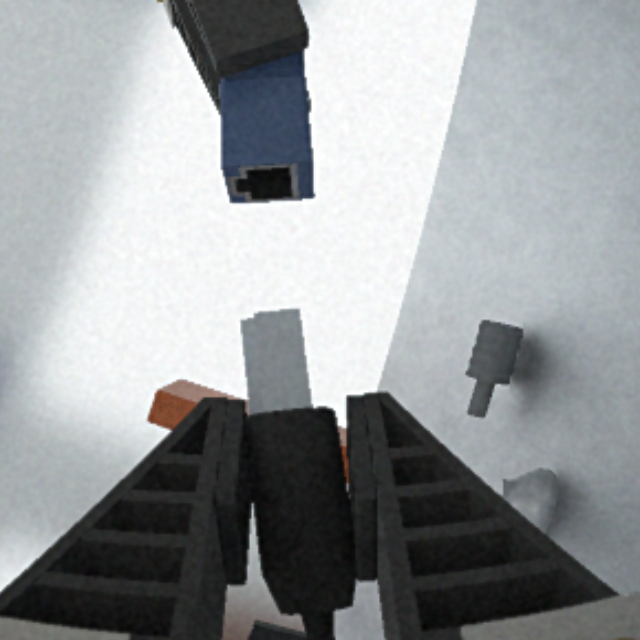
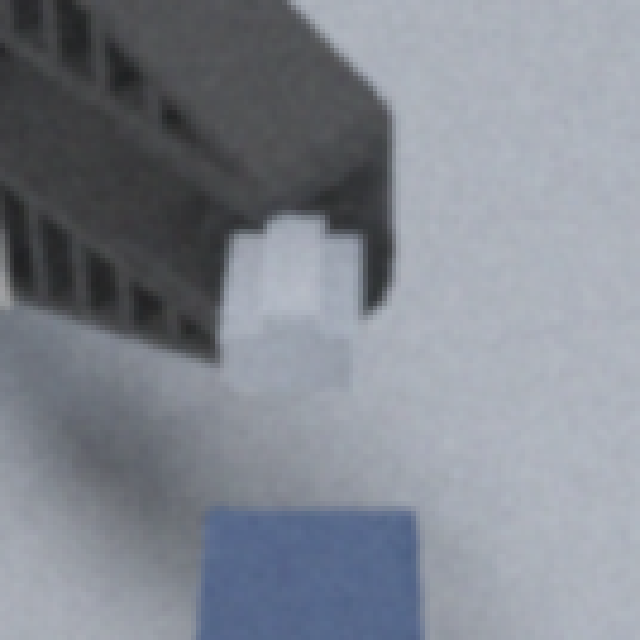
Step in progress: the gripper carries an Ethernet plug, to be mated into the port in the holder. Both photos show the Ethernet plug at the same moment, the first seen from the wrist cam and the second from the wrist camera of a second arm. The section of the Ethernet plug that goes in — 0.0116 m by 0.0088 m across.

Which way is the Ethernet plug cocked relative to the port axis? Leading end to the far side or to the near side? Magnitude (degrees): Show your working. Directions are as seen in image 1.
If it were straight, the Ethernet plug would be seen about 75° from end-on
It's seen about 76° from end-on
Its tail end leans 76 - 75 = 1° to the far side, so its leading end points to the near side
=> near side, 1°
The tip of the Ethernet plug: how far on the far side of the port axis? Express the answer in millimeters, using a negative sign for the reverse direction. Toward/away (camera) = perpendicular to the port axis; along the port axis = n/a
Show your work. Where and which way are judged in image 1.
Image 1: leading end at (278, 318), port at (270, 184)
Image 2: leading end at (289, 364), port at (313, 572)
Let g be the gap along the axis, d the offset away from image 1's camera, and s the offset to the right in image 1
s ≈ 0.0 mm
In image 1 it looks 20.5 mm out along the axis: 0.91 g + 0.42 d = 20.5
In image 2 it looks -2.3 mm across the axis (right is positive): 1.0 d + 0.07 s = -2.3
Solving: g = 23.6 mm, d = -2.3 mm
=> -2.3
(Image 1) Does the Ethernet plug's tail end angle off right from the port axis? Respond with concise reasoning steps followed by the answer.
Leading end at (278, 318)
30 mm back along its center line: (303, 515)
If it were straight, that would be at (292, 516)
The difference has a component of 11.1 px right
At about 7.45 px/mm, that's 11.1 / 7.45 = 1.5 mm
Its tail end leans asin(1.5 / 30) = 3° that way, so its leading end points left
=> yes
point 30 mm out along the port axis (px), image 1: (281, 361)
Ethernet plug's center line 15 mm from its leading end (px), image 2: (297, 262)
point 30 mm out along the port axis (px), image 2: (317, 316)
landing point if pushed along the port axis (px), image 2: (282, 573)
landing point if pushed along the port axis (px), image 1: (269, 178)
